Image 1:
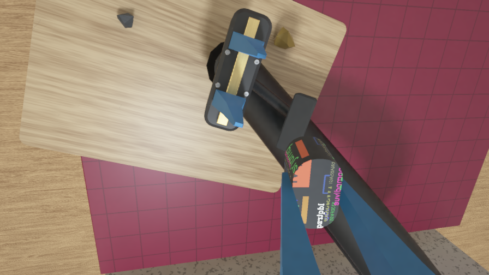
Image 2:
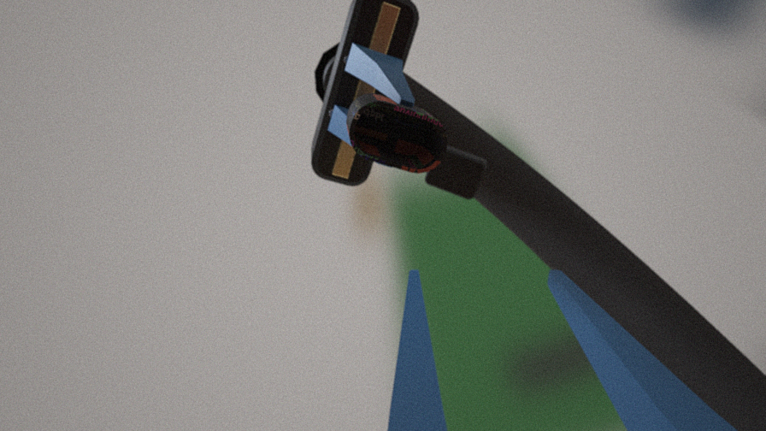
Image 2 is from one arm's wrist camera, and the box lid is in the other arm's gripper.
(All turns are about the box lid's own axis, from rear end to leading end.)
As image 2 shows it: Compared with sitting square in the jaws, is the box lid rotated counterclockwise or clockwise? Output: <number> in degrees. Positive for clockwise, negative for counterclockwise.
0
